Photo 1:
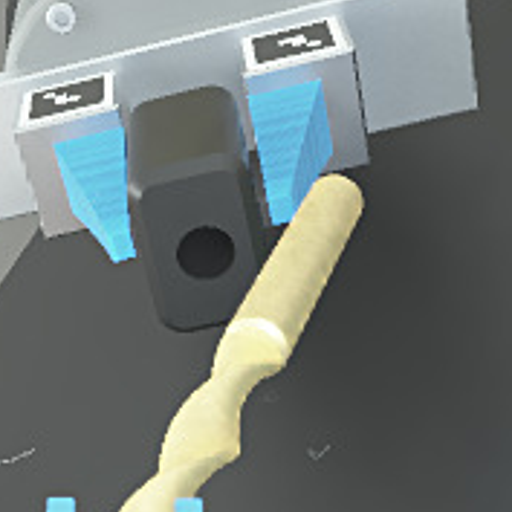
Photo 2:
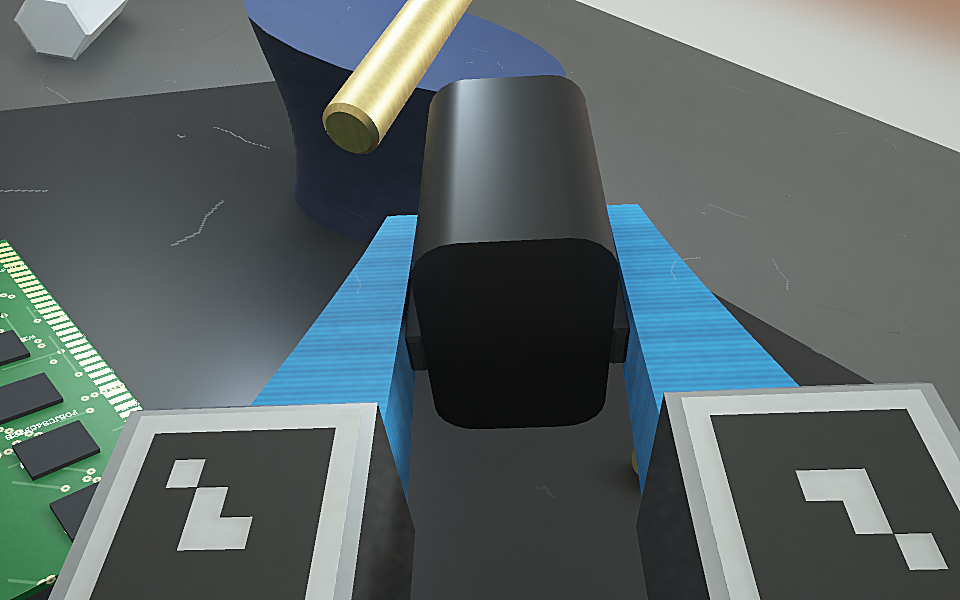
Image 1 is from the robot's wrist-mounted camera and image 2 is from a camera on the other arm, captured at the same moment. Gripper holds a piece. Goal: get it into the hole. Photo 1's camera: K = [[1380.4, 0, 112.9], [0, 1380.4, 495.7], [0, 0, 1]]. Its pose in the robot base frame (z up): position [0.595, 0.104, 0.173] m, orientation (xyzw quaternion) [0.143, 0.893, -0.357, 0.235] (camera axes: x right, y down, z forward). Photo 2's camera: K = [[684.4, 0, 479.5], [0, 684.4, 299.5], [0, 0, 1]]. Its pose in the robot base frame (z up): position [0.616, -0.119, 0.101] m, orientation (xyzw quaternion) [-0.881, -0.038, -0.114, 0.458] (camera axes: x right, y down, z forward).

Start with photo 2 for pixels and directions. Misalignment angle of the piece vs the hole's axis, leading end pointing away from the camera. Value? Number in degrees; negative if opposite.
8.8
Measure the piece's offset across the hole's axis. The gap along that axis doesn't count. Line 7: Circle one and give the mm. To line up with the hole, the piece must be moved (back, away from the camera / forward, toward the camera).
Back, away from the camera, 0.9 mm
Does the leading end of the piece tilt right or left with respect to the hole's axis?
Left
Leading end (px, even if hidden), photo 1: (336, 199)
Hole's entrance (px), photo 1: (205, 253)
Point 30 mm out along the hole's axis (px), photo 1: (217, 369)
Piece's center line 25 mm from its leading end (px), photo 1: (289, 285)
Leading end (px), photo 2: (348, 132)
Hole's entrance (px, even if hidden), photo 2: (506, 173)
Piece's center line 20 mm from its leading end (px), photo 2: (413, 40)
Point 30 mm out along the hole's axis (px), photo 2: (501, 51)
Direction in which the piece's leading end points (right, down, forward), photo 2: [-0.31, 0.75, -0.59]
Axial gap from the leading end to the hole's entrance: 2.8 mm
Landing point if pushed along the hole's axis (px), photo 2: (344, 146)
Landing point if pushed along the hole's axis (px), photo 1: (333, 190)
